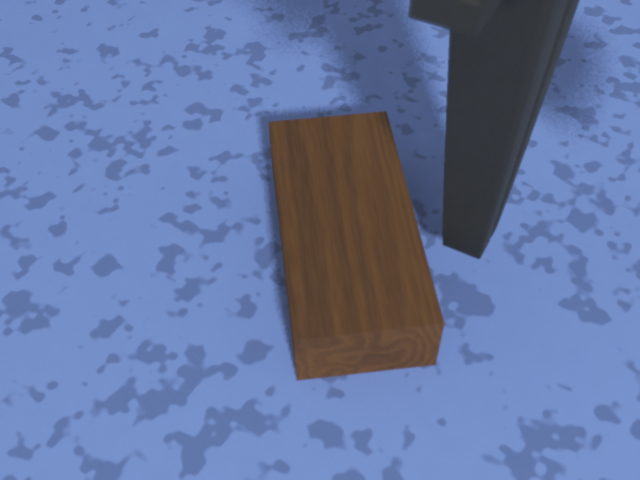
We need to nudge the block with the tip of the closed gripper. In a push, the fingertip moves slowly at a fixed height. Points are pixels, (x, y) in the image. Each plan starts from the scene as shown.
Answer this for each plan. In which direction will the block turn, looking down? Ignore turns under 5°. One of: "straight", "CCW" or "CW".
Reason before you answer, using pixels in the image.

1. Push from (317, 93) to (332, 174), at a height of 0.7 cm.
Center of mass: (345, 233)
The line of the push goes through the center of mass.
That leaves almost no lever to turn it.
Answer: straight

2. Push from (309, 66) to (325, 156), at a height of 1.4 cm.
Center of mass: (345, 233)
Looking along the push, its line passes 0.2 cm right of the center of mass.
That leaves almost no lever to turn it.
Answer: straight

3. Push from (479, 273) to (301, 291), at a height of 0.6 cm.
Center of mass: (345, 233)
Looking along the push, its line passes 1.7 cm left of the center of mass.
Pushing on the left turns it clockwise.
Answer: CW

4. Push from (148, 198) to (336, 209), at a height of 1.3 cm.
Center of mass: (345, 233)
Looking along the push, its line passes 0.7 cm left of the center of mass.
Pushing on the left turns it clockwise.
Answer: CW

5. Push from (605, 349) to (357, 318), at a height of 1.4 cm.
Center of mass: (345, 233)
Looking along the push, its line passes 3.2 cm left of the center of mass.
Pushing on the left turns it clockwise.
Answer: CW

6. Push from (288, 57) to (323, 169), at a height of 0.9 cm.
Center of mass: (345, 233)
The line of the push goes through the center of mass.
That leaves almost no lever to turn it.
Answer: straight

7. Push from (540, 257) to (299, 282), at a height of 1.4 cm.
Center of mass: (345, 233)
Looking along the push, its line passes 1.9 cm left of the center of mass.
Pushing on the left turns it clockwise.
Answer: CW

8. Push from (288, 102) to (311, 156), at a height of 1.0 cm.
Center of mass: (345, 233)
The line of the push goes through the center of mass.
That leaves almost no lever to turn it.
Answer: straight
